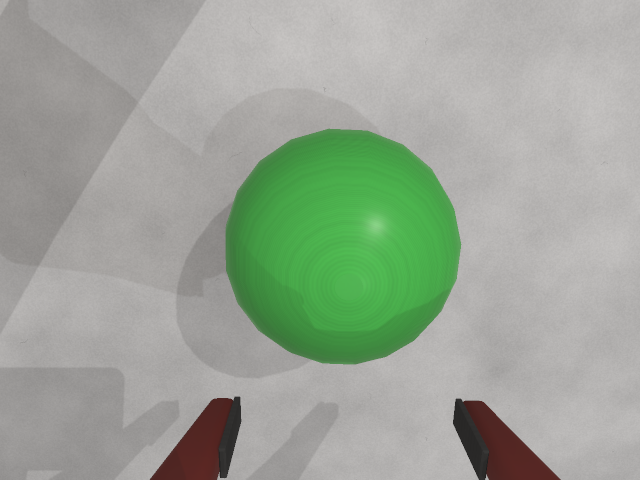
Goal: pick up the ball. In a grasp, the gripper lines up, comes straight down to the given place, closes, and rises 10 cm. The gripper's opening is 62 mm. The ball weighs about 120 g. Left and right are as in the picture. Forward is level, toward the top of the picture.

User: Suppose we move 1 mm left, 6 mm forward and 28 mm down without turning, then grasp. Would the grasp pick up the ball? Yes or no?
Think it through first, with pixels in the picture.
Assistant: Open fingertips: [251, 342] and [427, 344]
Their height above the table: 33 mm
Way in: clear.
The fingers overlap it by 20 mm from their tips.
They only catch its edge, so the first finger pushes it aside.
Answer: No

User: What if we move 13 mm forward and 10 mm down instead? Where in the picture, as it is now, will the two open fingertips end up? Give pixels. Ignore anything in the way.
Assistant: [244, 350] and [446, 352]

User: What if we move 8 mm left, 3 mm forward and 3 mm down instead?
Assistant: [214, 393] and [424, 395]
